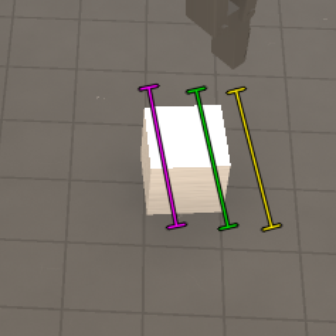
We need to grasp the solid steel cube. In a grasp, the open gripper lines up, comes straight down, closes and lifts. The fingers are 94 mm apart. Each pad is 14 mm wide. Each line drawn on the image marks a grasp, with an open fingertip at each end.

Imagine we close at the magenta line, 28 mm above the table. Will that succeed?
Yes
